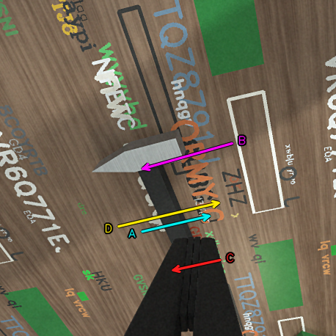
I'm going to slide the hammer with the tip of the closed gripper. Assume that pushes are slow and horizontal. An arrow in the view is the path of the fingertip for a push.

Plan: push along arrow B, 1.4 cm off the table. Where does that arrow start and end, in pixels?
From (232, 143) to (143, 168)

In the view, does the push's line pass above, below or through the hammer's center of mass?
Through it

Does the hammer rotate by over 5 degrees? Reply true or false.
false
